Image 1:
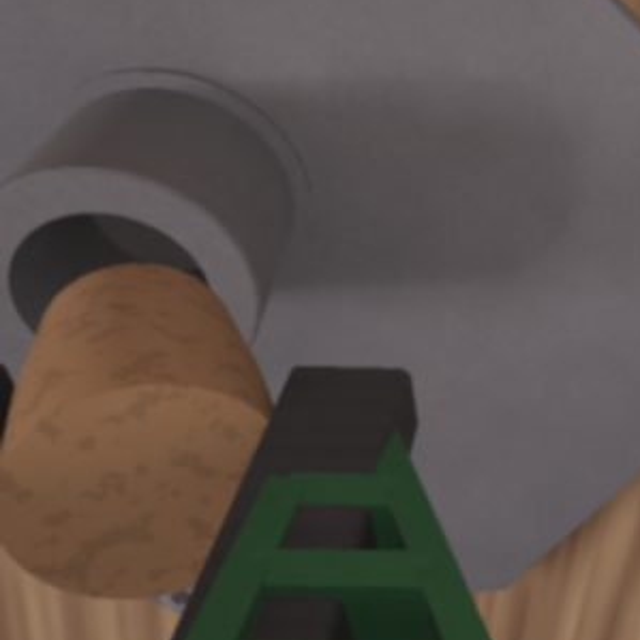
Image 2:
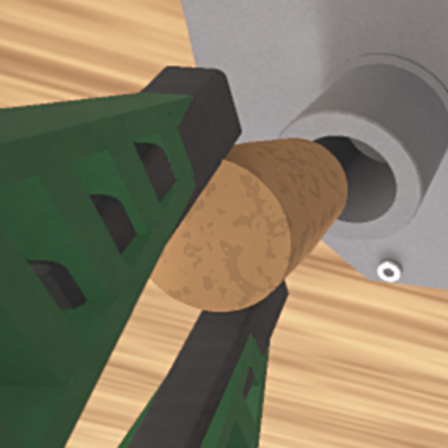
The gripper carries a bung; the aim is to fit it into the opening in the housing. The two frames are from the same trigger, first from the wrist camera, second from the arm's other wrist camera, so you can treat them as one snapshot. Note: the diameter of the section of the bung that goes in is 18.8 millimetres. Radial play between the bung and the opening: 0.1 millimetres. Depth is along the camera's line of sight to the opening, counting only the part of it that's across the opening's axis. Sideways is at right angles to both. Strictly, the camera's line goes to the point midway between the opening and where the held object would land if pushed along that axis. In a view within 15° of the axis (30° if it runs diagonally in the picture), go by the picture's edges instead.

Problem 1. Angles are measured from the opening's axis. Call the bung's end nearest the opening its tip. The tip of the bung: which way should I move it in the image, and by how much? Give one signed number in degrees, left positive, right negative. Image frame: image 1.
-14°
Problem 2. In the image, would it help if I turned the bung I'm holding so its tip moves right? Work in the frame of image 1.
Yes
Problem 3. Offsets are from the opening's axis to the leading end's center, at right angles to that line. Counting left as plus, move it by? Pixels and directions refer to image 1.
4 mm
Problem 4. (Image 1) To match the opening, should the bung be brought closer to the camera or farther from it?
Farther
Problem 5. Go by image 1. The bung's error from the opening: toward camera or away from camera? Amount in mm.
Toward camera, 6 mm.
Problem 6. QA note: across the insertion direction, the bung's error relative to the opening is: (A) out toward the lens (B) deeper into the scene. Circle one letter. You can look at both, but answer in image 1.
A
